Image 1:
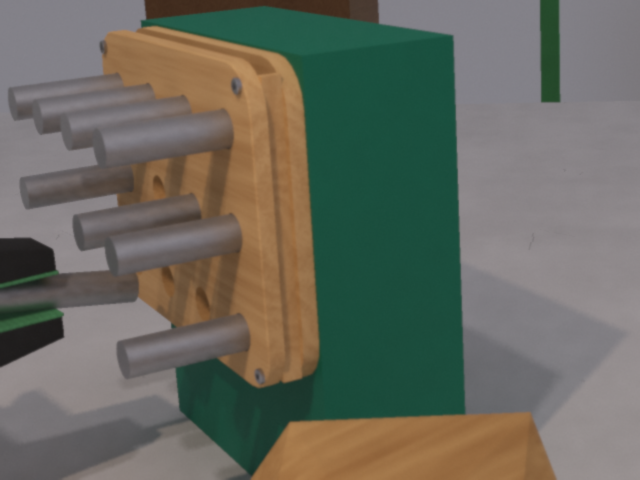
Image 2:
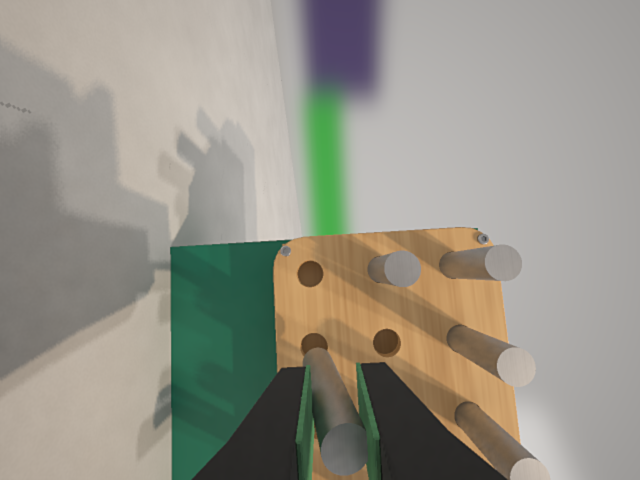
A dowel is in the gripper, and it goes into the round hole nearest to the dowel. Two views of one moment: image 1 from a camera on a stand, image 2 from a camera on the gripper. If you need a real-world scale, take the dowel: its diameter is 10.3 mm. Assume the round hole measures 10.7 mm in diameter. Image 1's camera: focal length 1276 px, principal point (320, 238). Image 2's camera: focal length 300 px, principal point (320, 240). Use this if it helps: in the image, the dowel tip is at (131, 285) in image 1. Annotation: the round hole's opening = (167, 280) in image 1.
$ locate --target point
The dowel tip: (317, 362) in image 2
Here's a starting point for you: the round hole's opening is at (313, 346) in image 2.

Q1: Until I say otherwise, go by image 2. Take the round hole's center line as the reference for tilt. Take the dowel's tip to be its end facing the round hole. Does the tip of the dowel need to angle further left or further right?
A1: Further right

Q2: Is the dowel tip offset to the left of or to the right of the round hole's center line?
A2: right

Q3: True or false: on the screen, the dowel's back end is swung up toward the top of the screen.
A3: False

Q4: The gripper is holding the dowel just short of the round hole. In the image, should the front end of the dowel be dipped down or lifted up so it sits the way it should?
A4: down

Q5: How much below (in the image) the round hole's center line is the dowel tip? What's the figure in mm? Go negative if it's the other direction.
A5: 2.2

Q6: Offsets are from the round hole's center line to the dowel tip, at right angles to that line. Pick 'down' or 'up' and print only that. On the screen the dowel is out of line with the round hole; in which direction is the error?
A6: down
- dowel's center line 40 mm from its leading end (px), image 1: (3, 295)
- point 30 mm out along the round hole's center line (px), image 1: (74, 300)
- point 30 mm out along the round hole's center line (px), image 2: (309, 373)
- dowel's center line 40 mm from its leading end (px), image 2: (341, 435)
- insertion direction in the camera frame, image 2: [0.02, 0.10, 0.99]
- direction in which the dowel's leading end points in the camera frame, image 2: [-0.14, 0.02, 0.99]
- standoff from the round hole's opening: 12.4 mm
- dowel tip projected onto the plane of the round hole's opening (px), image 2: (318, 353)
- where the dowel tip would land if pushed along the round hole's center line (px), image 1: (170, 277)
